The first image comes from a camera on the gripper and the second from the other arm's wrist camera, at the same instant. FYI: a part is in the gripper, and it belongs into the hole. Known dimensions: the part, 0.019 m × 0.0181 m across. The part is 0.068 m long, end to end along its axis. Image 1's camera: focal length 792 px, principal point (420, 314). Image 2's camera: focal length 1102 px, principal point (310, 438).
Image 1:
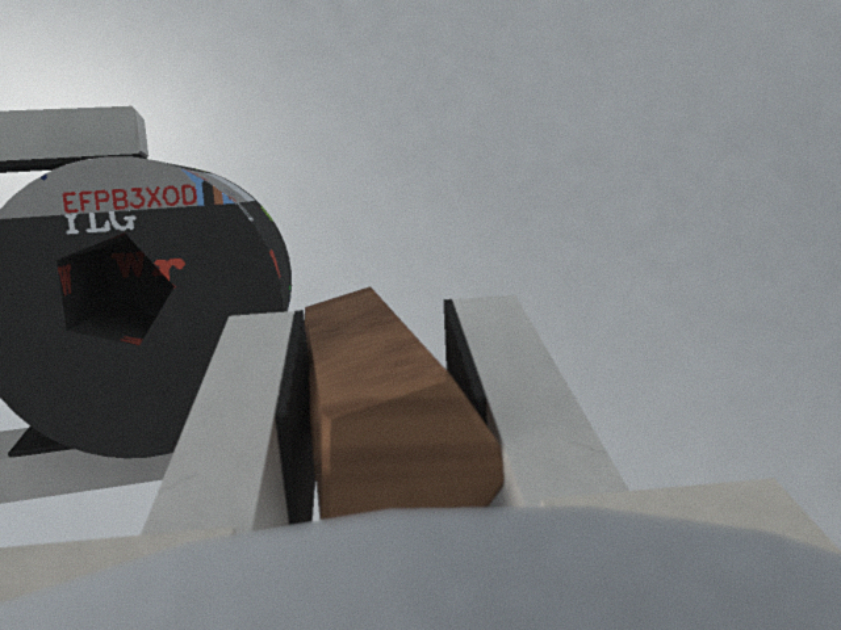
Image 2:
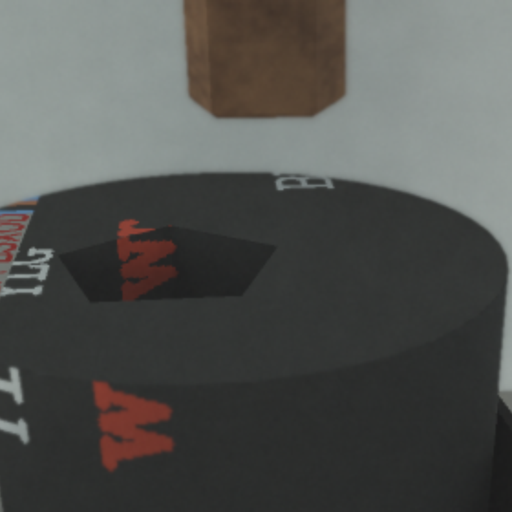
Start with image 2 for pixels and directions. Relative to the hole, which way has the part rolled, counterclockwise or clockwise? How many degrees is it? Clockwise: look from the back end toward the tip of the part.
clockwise, 5°
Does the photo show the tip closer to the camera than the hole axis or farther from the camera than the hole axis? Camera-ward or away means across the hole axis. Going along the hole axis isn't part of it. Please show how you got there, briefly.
Image 2: tip at (266, 106), hole at (168, 263)
Image 1: tip at (351, 339), hole at (112, 291)
Let g be the gap along the axis, d the offset away from image 2's camera, and s the offset to the right in image 2
s ≈ 10.6 mm
In image 2 it looks 17.6 mm out along the axis: 0.94 g + 0.34 d - 0.02 s = 17.6
In image 1 it looks -30.7 mm out along the axis: 0.27 g - 0.89 d + 0.37 s = -30.7
Solving: g = 4.4 mm, d = 40.2 mm
So: farther
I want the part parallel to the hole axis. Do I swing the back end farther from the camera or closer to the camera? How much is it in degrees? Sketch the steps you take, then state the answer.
Tip at (266, 106)
10 mm back along its center line: (264, 16)
If it were straight, that would be at (264, 16)
The difference has a component of 0.5 px farther from the camera
At about 1.4 px/mm, that's 0.5 / 1.4 = 0.4 mm
Its back end leans asin(0.4 / 10) = 2° that way, so its tip points closer to the camera
So: closer, 2°
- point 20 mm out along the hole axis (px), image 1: (78, 308)
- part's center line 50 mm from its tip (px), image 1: (387, 419)
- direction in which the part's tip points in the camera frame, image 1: [-0.16, -0.15, 0.97]
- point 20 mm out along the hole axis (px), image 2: (150, 22)
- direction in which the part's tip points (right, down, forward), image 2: [0.01, 0.89, 0.46]
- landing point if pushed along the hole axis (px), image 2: (267, 143)
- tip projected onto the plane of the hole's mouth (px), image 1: (350, 335)
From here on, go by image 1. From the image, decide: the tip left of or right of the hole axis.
right
